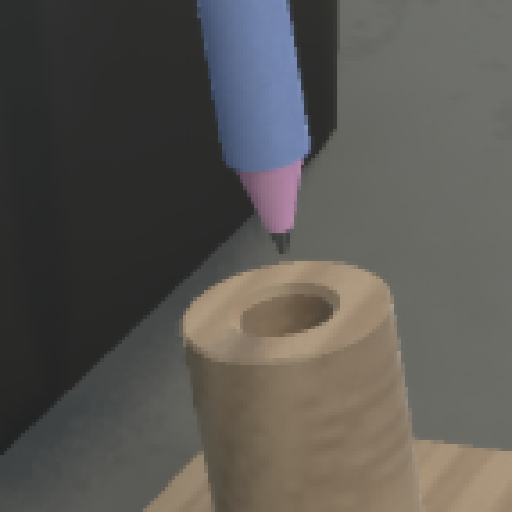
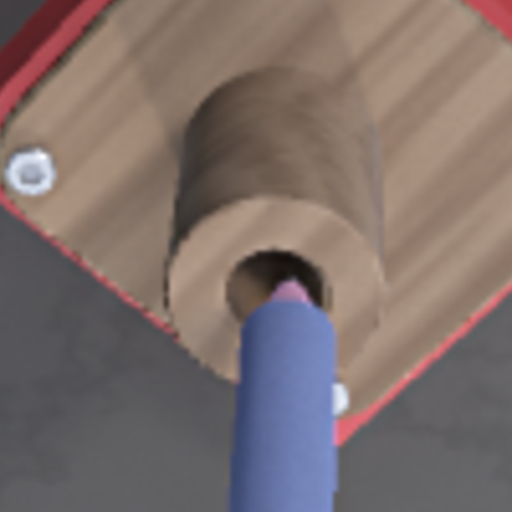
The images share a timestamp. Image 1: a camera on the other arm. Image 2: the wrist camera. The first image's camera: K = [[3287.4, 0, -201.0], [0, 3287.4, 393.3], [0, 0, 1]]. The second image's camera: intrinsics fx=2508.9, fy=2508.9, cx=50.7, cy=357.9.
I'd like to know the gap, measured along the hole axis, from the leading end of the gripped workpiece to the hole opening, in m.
0.004 m

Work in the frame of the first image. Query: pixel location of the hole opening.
[284, 309]

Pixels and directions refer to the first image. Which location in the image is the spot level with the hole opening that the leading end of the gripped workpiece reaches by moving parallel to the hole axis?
[289, 287]

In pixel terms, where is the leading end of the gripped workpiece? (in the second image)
[290, 278]

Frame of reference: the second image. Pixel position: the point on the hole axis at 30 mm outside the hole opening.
[264, 472]

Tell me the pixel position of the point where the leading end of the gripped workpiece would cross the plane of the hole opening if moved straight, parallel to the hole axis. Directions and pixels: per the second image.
[291, 257]

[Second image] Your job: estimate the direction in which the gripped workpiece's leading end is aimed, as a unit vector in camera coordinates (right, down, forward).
[0.10, -0.52, 0.85]

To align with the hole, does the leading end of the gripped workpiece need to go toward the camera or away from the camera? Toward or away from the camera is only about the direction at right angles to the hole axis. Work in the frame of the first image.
Toward

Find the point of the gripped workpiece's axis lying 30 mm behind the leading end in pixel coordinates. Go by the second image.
[282, 457]

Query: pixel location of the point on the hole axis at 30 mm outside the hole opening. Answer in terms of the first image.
[238, 33]

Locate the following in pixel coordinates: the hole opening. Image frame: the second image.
[274, 297]

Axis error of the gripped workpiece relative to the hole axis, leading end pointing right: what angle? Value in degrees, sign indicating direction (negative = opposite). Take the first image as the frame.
0.0

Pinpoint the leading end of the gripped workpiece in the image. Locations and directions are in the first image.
[283, 251]
